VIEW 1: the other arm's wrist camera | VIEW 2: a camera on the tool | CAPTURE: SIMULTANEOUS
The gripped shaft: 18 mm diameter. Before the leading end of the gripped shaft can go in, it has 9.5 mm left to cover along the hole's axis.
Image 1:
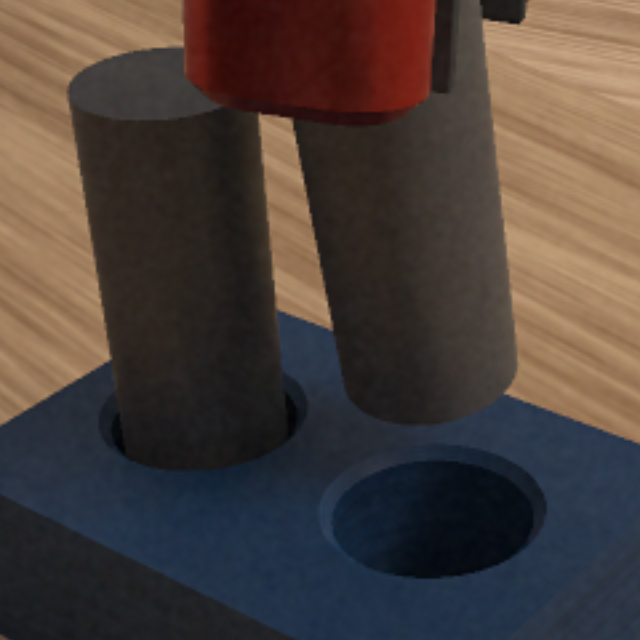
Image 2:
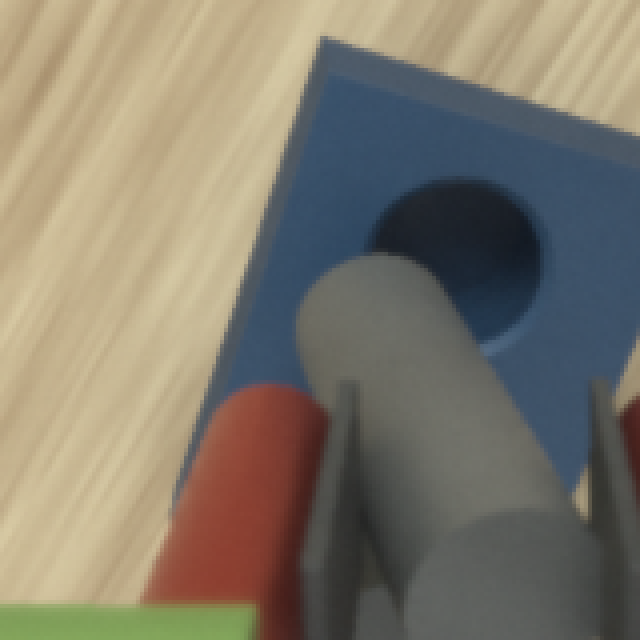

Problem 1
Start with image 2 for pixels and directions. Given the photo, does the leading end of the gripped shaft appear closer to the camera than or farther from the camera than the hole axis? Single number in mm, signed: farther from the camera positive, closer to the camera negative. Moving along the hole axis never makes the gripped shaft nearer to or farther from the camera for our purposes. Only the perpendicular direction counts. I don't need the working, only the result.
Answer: +0.7
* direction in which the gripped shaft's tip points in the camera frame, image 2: [-0.17, -0.41, 0.90]
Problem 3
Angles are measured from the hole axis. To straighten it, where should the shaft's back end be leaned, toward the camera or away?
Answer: It should be leaned toward the camera.
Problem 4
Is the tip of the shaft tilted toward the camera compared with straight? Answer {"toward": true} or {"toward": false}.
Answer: {"toward": true}
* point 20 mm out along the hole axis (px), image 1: x=426, y=333
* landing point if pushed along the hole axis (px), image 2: x=368, y=301
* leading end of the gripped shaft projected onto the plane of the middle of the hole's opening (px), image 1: x=432, y=446
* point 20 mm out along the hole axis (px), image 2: x=478, y=331
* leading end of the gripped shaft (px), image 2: x=373, y=329
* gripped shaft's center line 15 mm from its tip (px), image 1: x=411, y=244
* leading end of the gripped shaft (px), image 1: x=430, y=369
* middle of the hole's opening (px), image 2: x=457, y=271
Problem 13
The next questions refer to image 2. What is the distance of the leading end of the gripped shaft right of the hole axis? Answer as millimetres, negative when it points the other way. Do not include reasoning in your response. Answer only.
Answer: -10.9
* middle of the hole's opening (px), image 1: x=432, y=507
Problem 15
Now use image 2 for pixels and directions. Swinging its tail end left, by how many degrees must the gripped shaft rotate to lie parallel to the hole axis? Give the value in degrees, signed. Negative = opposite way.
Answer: +6.3
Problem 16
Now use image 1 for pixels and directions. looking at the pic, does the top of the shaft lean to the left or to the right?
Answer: left
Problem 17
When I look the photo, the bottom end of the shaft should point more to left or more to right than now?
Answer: left
